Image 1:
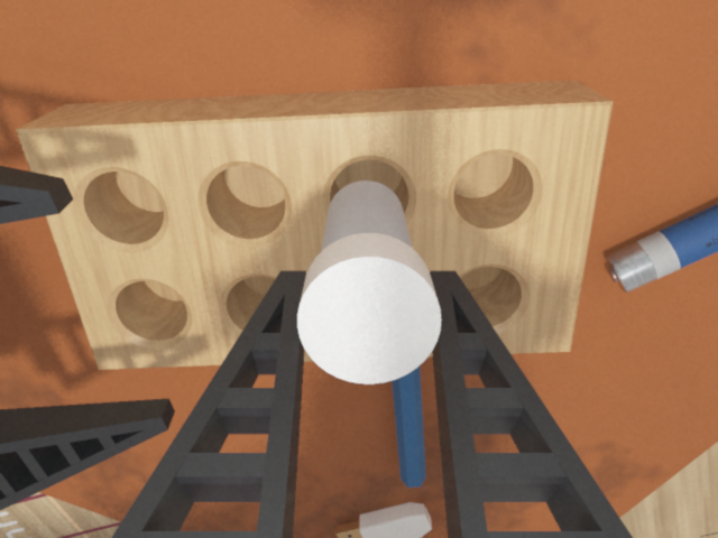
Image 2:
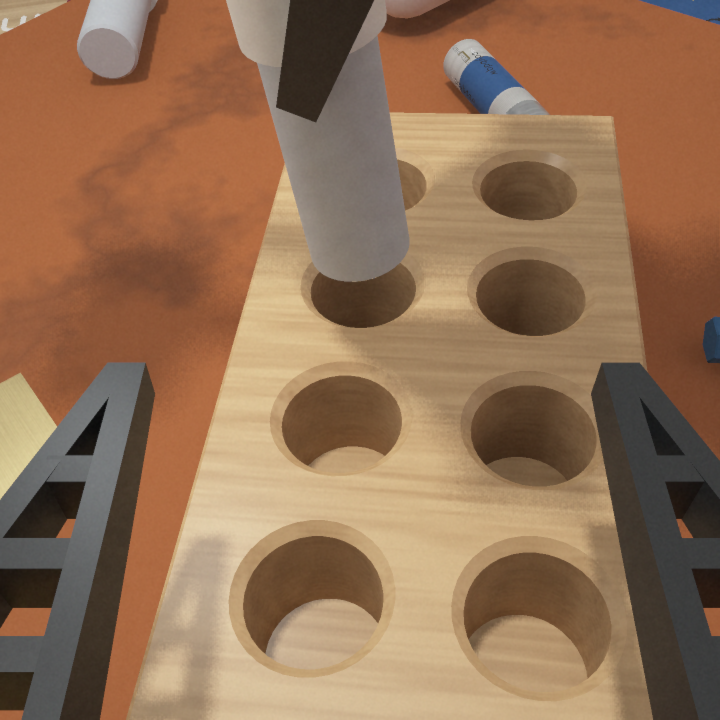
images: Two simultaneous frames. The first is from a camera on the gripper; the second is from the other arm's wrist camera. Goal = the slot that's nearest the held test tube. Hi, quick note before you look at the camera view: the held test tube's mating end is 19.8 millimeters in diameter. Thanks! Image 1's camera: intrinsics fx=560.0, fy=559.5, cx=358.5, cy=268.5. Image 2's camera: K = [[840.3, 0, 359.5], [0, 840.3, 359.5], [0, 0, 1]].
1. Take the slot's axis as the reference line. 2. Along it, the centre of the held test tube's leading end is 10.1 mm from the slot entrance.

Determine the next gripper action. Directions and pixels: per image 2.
Tilt the held test tube's back end 6.0 deg right, pivoting on its tip. Shift the held test tube 0.1 cm away from the camera. Then slide it straight in.
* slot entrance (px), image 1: (369, 200)
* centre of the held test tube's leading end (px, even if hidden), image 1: (365, 216)
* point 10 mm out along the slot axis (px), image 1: (370, 215)
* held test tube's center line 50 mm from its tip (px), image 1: (368, 300)
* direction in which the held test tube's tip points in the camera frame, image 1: [0.00, -0.39, 0.92]
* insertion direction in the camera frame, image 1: [0.00, -0.48, 0.87]
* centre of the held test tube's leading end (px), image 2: (360, 250)
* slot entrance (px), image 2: (362, 282)
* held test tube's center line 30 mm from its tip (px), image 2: (332, 120)
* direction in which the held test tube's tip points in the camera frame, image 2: [0.16, 0.65, 0.74]
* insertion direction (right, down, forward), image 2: [0.06, 0.65, 0.76]
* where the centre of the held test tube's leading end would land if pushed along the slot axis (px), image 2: (363, 286)
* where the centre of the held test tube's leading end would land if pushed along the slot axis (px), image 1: (365, 202)
